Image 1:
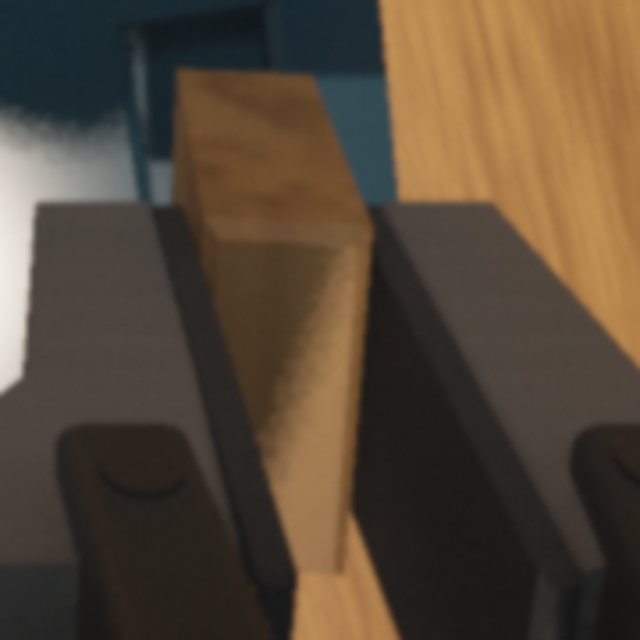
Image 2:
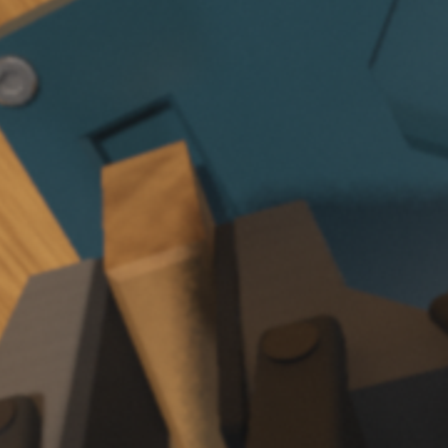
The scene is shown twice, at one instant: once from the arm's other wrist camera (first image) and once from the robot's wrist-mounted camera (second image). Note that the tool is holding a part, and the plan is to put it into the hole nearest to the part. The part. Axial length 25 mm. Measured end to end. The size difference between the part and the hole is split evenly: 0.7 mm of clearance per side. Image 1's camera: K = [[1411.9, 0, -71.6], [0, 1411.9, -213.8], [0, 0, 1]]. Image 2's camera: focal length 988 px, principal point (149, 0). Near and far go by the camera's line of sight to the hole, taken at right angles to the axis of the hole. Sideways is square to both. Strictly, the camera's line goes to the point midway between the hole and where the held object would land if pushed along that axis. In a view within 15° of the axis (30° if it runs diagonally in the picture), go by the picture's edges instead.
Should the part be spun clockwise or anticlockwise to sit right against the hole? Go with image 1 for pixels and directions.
anticlockwise

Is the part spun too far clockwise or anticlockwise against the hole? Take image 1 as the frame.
clockwise

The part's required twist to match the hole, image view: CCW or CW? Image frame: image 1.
CCW

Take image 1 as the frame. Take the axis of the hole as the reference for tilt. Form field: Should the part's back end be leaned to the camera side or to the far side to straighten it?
The back end should be leaned 5° to the far side.

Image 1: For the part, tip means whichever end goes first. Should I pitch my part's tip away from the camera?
No.

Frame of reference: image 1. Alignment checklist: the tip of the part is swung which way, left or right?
right

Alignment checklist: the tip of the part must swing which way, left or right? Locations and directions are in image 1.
left
